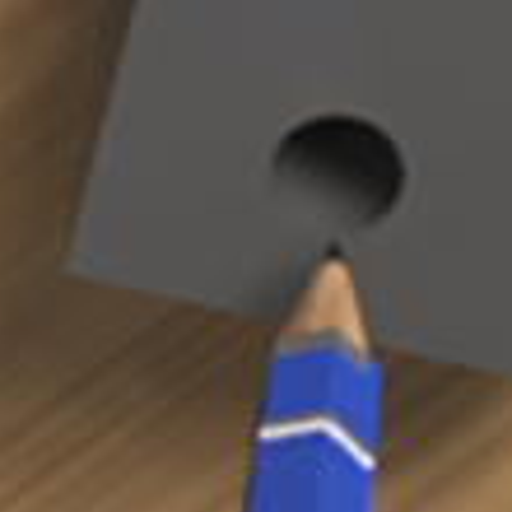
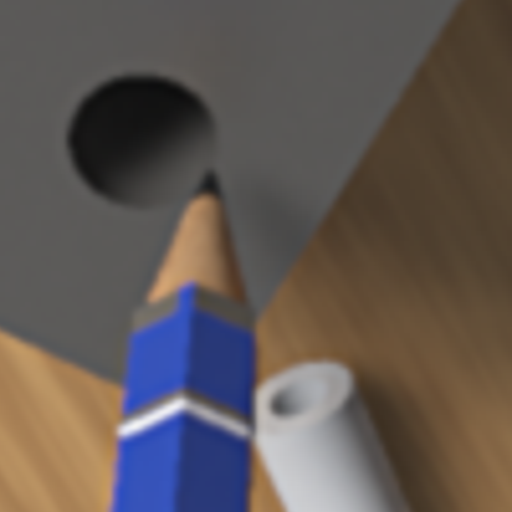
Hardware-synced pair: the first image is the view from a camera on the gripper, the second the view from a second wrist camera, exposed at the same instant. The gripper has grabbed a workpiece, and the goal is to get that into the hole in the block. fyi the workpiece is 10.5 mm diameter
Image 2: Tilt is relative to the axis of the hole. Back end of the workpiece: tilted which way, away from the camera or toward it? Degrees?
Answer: Away from the camera, 5°

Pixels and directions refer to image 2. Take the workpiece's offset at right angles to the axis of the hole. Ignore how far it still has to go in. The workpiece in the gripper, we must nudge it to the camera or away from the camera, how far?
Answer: To the camera, 1.1 mm.

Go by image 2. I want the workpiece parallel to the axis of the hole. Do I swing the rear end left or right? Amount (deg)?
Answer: Right, 1°
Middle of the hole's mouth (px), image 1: (336, 175)
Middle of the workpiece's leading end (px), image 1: (334, 246)
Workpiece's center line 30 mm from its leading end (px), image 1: (313, 429)
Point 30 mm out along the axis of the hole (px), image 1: (349, 349)
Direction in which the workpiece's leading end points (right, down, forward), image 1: [0.09, -0.35, 0.93]
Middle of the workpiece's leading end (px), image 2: (210, 175)
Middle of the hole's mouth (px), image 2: (143, 142)
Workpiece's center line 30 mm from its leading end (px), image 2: (191, 403)
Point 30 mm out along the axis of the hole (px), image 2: (124, 332)
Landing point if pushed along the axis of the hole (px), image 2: (211, 158)
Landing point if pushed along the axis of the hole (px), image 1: (333, 230)
